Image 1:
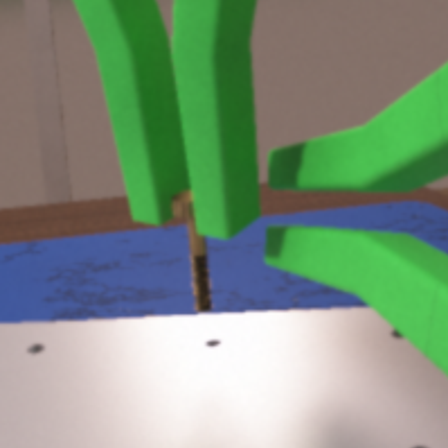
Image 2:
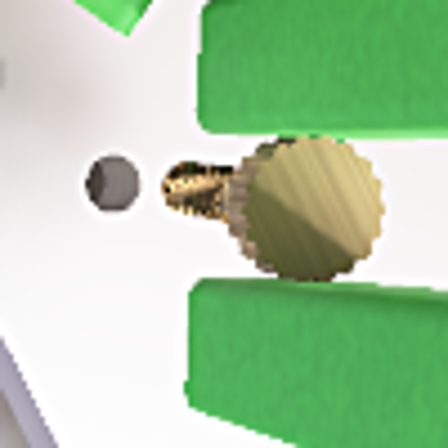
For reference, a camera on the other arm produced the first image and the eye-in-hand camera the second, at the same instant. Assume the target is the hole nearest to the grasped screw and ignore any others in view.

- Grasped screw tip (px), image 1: x=203, y=309
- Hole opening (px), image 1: x=213, y=343
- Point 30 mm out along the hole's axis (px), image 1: x=192, y=182
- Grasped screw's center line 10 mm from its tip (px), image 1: x=198, y=254
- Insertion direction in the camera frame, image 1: [0.14, 0.91, 0.39]
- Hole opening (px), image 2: x=113, y=184
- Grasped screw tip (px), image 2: x=186, y=187
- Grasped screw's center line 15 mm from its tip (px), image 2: x=278, y=203
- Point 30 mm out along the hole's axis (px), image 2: x=349, y=197
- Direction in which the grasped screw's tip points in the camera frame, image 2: [-0.17, -0.09, 0.98]
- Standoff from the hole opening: 7 mm
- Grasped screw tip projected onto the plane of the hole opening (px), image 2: x=135, y=184
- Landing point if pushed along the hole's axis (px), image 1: x=208, y=346
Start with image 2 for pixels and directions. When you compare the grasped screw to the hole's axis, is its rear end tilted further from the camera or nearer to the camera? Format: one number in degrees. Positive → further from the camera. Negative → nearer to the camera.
-5
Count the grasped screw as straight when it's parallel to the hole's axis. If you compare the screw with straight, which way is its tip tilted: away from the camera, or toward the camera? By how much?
Away from the camera, 5 degrees
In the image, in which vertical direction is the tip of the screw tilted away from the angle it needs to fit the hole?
Up
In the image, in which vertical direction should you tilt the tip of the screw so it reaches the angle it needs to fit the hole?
Down
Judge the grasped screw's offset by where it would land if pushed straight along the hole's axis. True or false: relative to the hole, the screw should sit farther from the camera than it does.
False
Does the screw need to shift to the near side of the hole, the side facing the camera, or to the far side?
near
